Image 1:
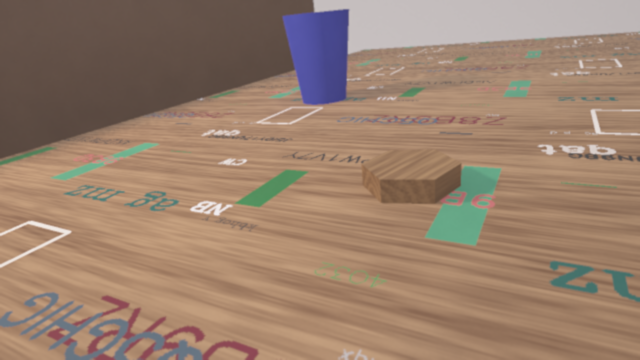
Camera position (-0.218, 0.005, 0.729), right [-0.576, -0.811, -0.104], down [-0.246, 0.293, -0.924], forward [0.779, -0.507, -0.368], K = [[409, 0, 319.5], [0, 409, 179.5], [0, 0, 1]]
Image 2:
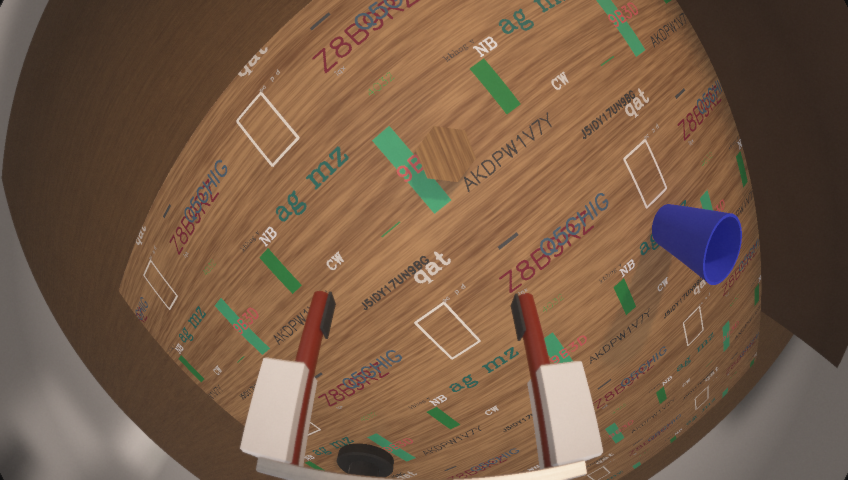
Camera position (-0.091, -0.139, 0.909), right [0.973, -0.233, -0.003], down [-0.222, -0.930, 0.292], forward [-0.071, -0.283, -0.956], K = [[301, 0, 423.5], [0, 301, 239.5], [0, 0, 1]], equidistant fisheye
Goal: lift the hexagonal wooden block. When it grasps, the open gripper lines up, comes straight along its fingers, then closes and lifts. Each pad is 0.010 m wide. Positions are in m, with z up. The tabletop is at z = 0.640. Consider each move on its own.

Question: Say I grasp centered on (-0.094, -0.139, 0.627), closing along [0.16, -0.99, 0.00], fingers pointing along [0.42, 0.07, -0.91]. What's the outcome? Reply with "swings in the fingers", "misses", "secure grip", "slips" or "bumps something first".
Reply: bumps something first

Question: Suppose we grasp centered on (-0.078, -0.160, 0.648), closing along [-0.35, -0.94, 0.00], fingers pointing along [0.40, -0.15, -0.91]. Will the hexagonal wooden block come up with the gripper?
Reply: Yes

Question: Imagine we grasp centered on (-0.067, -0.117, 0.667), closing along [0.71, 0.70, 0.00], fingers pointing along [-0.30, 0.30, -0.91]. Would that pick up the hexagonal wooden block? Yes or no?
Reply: No

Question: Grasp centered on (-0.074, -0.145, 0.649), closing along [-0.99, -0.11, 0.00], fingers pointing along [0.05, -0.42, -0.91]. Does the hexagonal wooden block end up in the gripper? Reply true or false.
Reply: true

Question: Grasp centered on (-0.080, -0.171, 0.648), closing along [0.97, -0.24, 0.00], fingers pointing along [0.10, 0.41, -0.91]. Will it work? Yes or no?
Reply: No

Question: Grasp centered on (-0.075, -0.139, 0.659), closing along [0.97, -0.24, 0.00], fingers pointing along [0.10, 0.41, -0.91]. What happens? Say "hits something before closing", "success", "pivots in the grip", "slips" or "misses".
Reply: misses

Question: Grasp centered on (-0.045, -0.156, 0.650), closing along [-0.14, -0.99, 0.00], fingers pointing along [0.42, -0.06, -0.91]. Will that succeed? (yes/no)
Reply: no
